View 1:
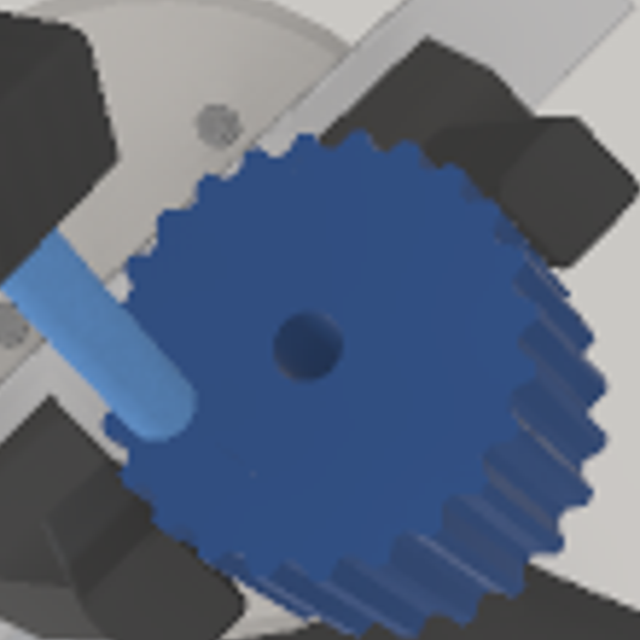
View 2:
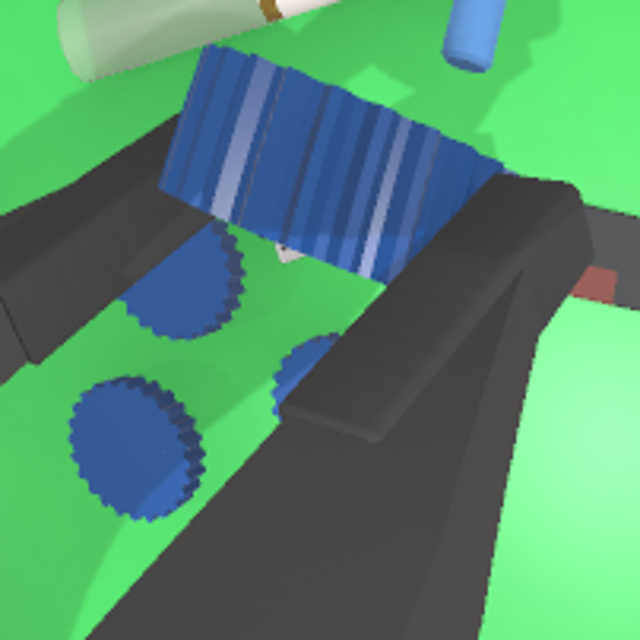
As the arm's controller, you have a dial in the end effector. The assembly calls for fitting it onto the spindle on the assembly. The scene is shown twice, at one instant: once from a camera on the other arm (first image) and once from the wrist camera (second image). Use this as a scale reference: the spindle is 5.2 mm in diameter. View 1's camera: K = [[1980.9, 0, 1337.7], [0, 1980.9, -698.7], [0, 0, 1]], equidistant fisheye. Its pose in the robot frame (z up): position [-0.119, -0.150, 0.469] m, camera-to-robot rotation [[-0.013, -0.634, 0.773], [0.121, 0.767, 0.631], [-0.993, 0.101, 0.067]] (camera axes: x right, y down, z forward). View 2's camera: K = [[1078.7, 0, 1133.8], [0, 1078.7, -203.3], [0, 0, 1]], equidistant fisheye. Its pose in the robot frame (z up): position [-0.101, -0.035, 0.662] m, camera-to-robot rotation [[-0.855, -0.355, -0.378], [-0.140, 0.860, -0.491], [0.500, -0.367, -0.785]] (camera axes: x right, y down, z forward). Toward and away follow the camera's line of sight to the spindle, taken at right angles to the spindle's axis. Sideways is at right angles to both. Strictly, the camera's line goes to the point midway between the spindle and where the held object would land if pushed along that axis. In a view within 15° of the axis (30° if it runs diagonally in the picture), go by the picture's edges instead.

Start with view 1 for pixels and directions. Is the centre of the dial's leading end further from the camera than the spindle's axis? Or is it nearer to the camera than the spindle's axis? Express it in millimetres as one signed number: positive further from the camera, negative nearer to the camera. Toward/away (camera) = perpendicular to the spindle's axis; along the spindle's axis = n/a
1.5
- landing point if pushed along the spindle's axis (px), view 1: (268, 296)

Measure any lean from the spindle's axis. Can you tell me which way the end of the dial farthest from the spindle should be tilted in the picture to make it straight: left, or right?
Left

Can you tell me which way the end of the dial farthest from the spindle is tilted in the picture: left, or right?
Right
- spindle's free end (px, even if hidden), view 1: (163, 408)
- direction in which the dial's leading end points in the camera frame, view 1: [-0.03, -0.78, -0.63]
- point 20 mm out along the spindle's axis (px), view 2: (427, 272)
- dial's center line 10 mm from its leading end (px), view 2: (333, 218)
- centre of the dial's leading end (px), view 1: (307, 346)

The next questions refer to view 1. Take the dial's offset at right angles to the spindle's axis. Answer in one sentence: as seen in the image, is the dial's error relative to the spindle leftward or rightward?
Its error is rightward.

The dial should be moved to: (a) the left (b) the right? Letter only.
a
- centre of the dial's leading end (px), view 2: (361, 120)
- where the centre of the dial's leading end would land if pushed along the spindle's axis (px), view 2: (376, 53)
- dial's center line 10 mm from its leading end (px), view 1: (368, 399)
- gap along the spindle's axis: 7.0 mm
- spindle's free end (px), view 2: (465, 65)
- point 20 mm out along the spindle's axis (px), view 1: (283, 530)
